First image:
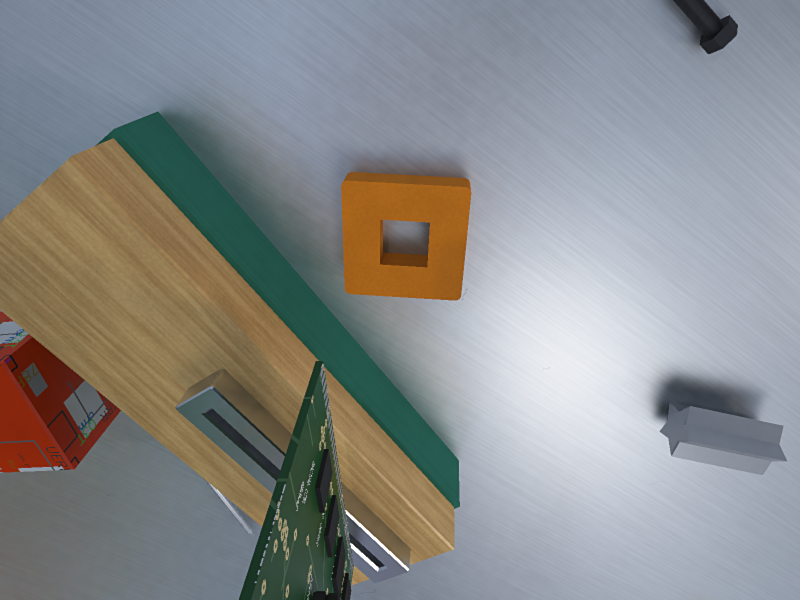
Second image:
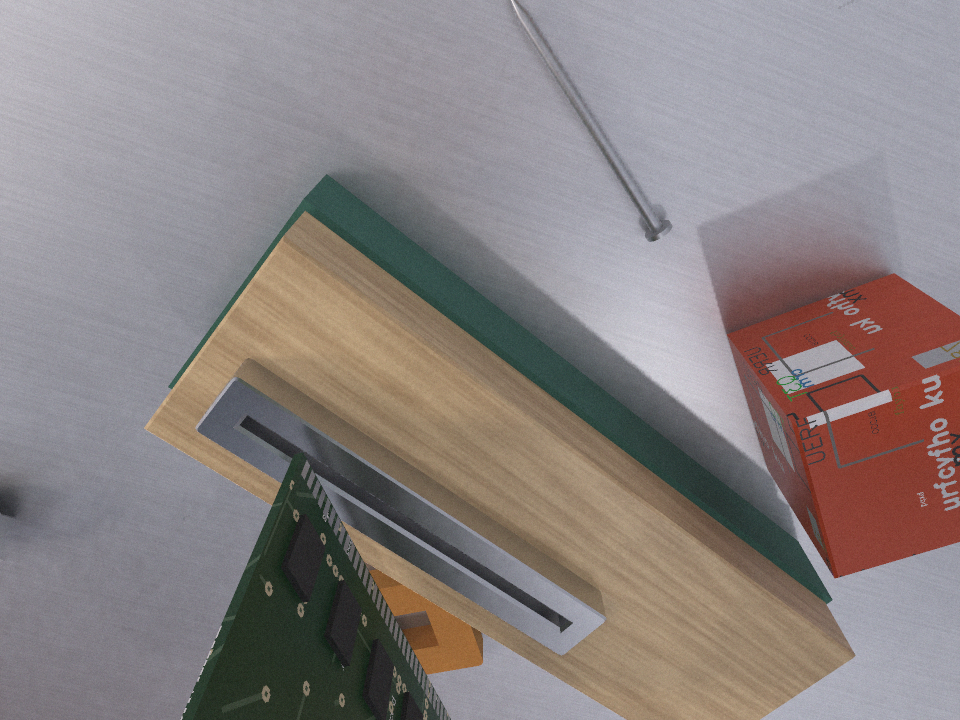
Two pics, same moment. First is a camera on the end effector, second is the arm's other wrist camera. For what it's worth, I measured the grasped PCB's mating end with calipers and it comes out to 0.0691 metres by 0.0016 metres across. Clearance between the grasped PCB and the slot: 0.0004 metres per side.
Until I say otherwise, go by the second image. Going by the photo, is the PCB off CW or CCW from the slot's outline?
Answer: It's off 32° CW.
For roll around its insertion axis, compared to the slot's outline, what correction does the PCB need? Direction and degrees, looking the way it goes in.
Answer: Counterclockwise 32°
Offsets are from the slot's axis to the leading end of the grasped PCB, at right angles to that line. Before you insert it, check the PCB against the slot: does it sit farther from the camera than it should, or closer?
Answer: Farther
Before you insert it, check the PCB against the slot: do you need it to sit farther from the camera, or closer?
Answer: Closer
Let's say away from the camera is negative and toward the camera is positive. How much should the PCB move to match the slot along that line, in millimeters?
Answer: +14.9 mm
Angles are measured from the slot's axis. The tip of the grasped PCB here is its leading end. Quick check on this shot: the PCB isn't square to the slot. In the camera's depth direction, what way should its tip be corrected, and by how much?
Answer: Away from the camera, 3°
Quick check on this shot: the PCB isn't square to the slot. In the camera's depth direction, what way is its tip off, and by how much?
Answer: Toward the camera, 3°
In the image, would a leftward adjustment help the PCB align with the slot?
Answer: No
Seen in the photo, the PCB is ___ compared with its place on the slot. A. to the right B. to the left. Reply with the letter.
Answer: B
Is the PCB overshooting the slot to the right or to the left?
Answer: left
